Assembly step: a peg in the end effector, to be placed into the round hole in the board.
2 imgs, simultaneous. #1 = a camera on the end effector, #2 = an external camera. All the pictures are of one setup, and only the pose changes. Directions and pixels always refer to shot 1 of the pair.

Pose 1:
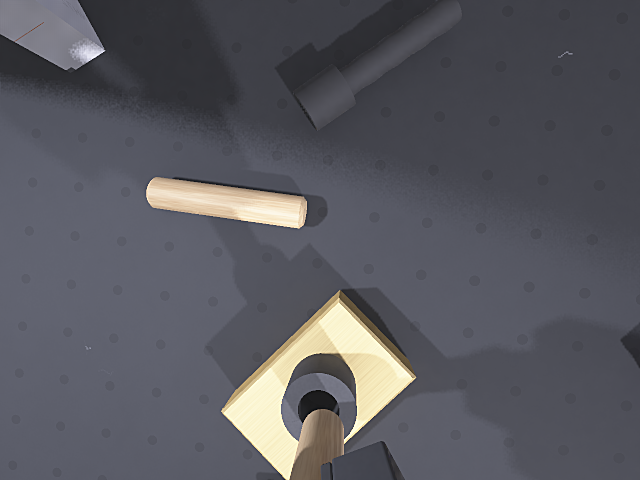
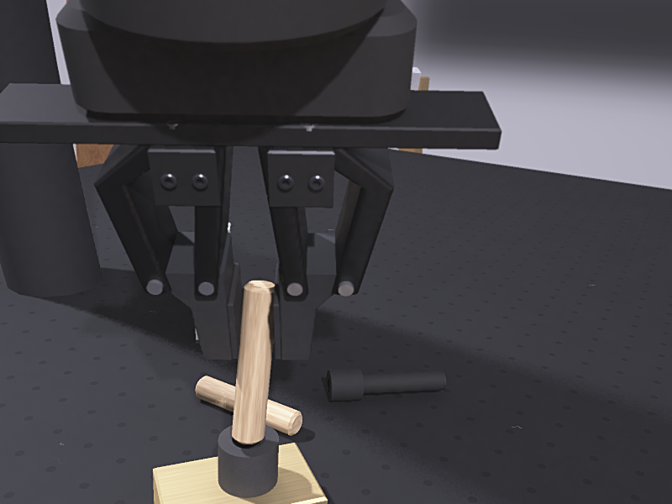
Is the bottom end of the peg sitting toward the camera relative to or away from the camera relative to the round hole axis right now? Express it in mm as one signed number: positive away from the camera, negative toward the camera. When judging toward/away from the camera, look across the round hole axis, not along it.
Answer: 3.2
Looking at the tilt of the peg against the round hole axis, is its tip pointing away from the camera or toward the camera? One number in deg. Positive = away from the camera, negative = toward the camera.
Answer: 6
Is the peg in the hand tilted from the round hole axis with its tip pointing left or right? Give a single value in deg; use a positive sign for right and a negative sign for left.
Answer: 0
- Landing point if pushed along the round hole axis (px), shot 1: (324, 422)
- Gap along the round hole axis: 3.0 mm

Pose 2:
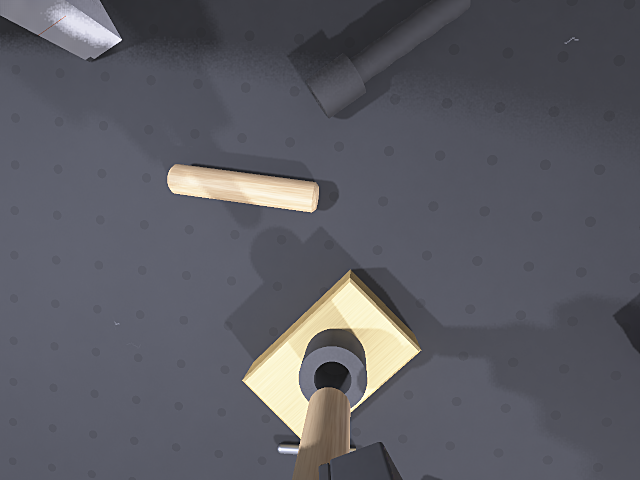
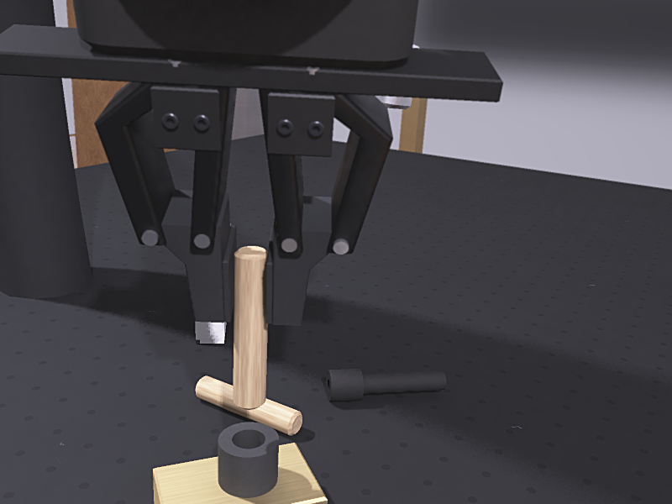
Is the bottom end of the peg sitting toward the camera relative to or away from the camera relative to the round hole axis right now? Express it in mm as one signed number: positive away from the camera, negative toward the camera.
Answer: 0.0
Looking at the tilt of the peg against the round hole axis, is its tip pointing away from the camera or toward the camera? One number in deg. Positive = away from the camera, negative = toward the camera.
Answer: 0
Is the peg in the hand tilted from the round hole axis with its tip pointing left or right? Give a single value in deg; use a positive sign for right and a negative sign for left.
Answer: 0
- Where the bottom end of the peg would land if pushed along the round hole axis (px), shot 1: (332, 379)
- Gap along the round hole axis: 14.7 mm

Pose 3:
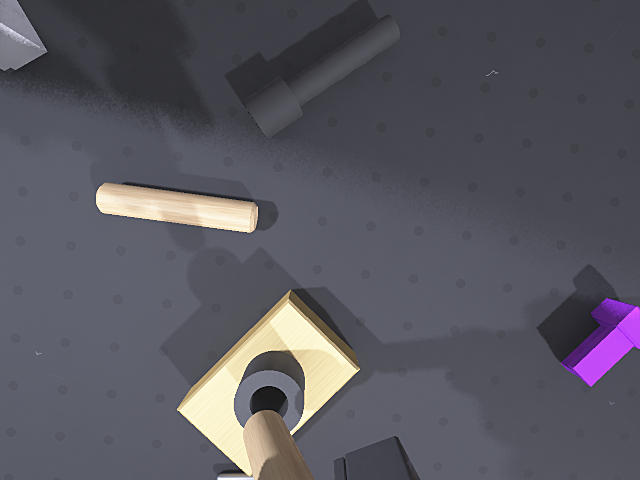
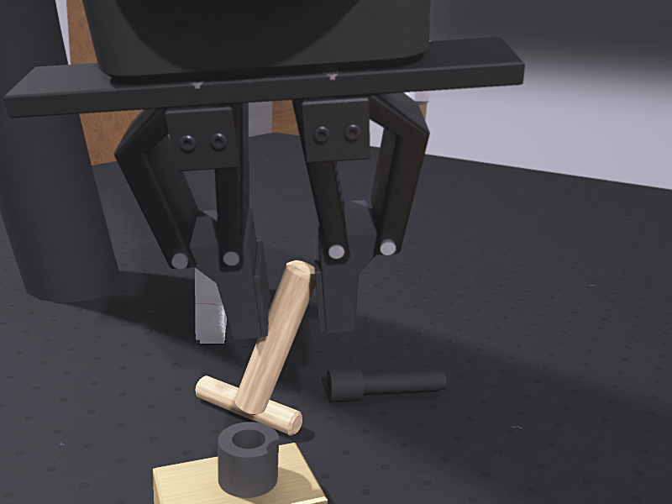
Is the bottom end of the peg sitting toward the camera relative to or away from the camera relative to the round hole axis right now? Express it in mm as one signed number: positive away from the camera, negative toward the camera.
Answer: 0.1
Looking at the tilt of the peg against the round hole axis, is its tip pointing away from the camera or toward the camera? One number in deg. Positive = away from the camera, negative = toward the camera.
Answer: 9
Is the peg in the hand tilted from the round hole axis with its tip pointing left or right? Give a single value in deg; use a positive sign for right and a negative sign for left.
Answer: -15
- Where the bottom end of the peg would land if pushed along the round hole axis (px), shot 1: (268, 404)
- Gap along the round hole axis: 13.2 mm

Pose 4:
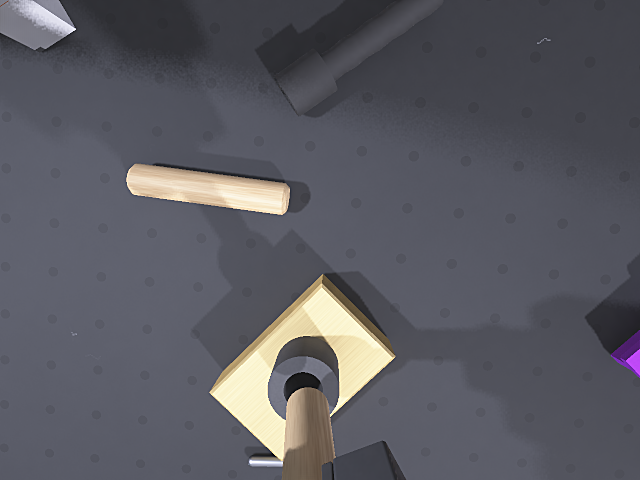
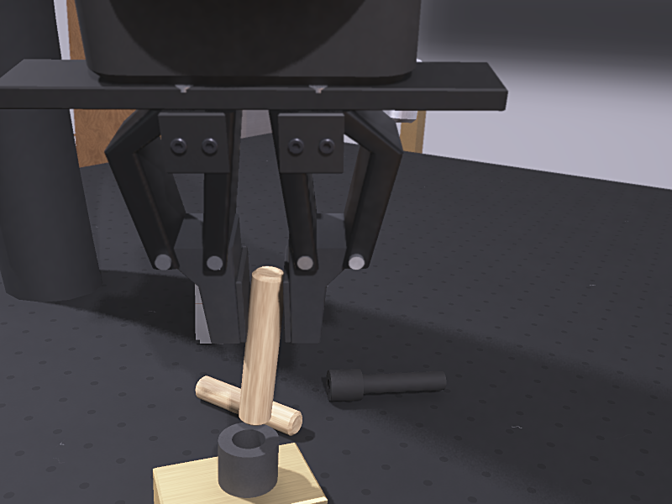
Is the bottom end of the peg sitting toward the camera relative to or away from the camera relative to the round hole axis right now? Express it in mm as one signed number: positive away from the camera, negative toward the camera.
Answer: -0.9
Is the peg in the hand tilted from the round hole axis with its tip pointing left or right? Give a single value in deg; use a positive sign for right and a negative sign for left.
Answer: -5
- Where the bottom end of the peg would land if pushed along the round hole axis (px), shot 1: (309, 389)
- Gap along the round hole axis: 8.7 mm
